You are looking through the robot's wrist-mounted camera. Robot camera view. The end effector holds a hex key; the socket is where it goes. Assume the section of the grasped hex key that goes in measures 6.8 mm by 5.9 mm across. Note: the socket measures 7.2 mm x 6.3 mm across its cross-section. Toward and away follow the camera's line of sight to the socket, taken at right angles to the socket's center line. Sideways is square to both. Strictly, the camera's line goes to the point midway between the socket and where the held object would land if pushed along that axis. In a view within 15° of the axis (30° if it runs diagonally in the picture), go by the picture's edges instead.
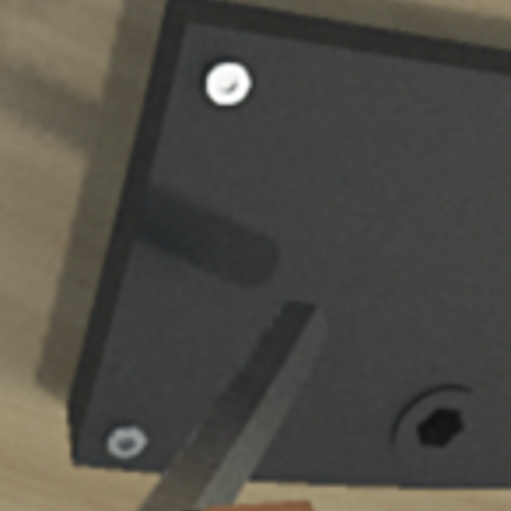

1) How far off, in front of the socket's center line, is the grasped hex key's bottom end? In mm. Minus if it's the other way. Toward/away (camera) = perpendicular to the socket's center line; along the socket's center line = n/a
31.6
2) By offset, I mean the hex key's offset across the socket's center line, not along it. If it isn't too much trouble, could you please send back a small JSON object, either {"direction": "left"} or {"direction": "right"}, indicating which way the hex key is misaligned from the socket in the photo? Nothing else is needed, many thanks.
{"direction": "left"}
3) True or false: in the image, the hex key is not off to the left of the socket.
False
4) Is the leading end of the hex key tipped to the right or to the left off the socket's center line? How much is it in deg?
21 degrees right
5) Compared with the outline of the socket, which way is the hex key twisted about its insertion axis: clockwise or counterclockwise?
It's twisted counterclockwise.
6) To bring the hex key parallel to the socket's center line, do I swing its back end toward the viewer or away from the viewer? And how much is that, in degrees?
21 degrees away
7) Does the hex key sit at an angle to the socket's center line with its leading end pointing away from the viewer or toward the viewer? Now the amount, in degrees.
21 degrees away
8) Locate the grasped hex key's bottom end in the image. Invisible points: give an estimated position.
(301, 325)
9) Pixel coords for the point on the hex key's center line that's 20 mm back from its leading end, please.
(250, 408)
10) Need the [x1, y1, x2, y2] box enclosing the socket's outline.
[416, 408, 463, 447]
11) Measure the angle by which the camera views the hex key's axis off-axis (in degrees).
27
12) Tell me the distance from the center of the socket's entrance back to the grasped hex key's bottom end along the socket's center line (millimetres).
7.5
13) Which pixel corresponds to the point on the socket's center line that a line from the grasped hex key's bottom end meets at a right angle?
(459, 462)
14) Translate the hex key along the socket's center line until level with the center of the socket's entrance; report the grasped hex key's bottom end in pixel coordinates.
(285, 291)
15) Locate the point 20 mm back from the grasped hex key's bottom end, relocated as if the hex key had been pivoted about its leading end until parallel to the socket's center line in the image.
(351, 434)
